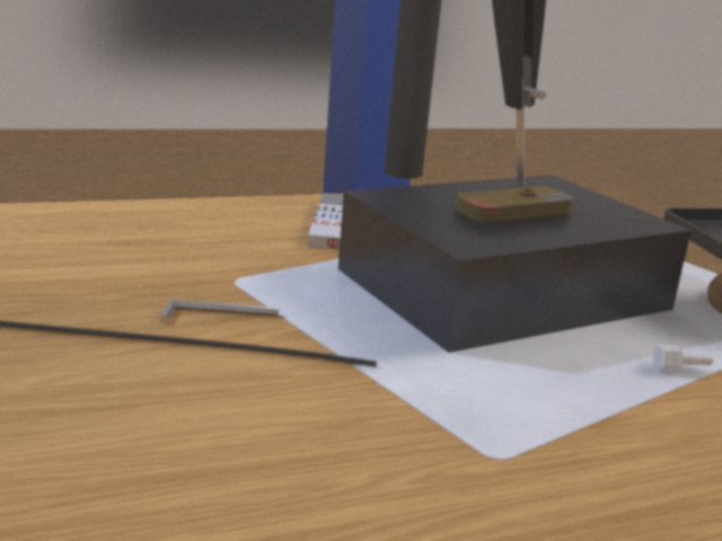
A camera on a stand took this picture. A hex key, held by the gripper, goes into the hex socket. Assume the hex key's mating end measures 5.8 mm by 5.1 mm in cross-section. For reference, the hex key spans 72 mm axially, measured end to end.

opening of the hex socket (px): (528, 190)
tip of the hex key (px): (520, 185)
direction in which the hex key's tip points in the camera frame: [0.09, 0.90, 0.44]
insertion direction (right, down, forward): [-0.08, 0.93, 0.37]
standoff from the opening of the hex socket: 1.9 mm
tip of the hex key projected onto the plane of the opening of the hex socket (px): (520, 188)

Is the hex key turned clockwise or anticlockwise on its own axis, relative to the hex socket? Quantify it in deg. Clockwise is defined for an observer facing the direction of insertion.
Can't tell exactly from this view: somewhere between 8° clockwise and 55° anticlockwise. A closer look or another angle would help.

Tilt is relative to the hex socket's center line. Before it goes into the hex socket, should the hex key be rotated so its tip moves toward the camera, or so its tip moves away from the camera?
It should be rotated so its tip moves toward the camera.

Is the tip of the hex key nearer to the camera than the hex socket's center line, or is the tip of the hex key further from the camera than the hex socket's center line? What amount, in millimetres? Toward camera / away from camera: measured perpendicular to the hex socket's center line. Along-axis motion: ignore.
Hard to tell from this view: somewhere between 8.0 mm nearer and 5.0 mm further. A closer look or another angle would help.
